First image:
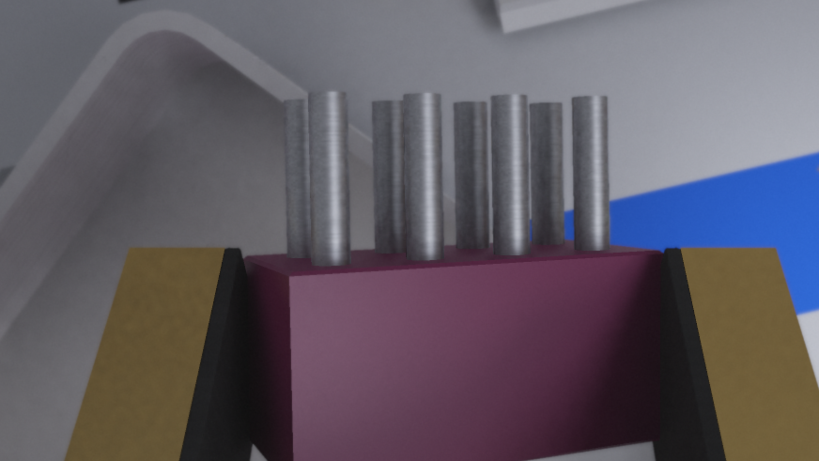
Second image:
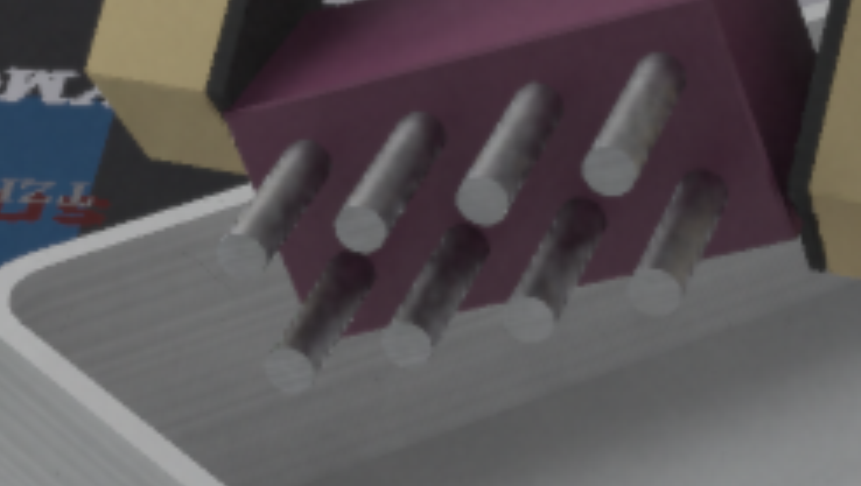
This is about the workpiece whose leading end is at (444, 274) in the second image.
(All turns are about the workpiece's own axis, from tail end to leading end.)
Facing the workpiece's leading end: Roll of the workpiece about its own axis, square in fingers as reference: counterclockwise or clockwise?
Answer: counterclockwise

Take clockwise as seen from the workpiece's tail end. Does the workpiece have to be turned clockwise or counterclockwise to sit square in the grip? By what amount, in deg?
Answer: 23 degrees counterclockwise
